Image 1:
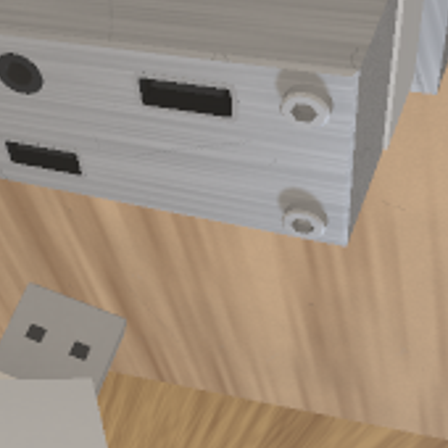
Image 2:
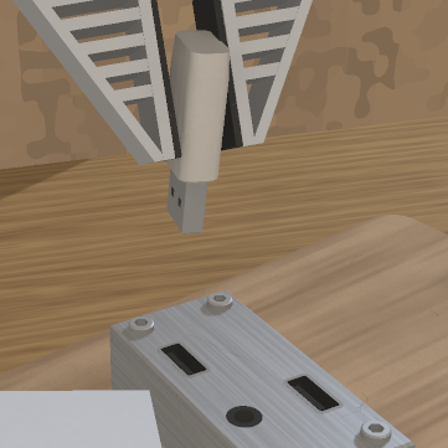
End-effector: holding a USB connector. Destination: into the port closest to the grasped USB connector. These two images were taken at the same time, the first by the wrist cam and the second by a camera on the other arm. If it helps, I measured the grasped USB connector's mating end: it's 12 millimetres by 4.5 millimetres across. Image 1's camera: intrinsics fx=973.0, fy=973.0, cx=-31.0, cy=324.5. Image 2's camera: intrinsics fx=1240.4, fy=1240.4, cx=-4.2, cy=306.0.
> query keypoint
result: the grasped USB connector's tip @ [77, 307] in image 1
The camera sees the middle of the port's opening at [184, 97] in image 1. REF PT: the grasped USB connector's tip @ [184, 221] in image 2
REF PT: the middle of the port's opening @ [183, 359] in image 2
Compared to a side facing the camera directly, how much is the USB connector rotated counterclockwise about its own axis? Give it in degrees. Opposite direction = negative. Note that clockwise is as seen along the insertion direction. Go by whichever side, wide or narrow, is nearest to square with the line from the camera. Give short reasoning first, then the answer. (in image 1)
Across its tip, its midline runs from [29, 289] to [126, 326]
Square to the camera, that would run from [29, 285] to [125, 329]
So it's rolled about 8° counterclockwise
=> +8
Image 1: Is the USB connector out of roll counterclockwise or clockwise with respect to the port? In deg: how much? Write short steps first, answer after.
Across its tip, its midline runs from [29, 289] to [126, 326]
Matched to the port, that would run from [30, 295] to [125, 320]
So it's rolled about 15° clockwise
=> clockwise, 15 deg
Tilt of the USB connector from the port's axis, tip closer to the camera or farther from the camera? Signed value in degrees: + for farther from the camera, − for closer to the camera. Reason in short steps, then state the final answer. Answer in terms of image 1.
Tip at [77, 307]
10 mm back along its center line: [42, 382]
If it were straight, that would be at [40, 378]
The difference has a component of 3.3 px farther from the camera
At about 3.65 px/mm, that's 3.3 / 3.65 = 0.9 mm
Its back end leans asin(0.9 / 10) = 5° that way, so its tip points closer to the camera
=> -5
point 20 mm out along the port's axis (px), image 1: [126, 211]
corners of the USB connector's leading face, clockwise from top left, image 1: [28, 280], [127, 318], [124, 334], [29, 297]
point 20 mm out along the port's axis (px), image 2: [183, 282]
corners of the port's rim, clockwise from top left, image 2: [159, 348], [178, 342], [207, 369], [188, 376]
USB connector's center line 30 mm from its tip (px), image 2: [197, 83]
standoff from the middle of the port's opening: 34.8 mm
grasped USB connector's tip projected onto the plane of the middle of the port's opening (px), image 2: [183, 359]
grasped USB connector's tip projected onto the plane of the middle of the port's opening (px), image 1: [184, 97]
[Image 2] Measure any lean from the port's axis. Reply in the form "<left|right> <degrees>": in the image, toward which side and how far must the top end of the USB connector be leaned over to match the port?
left 5
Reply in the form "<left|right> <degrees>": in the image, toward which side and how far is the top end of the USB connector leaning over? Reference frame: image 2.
right 5
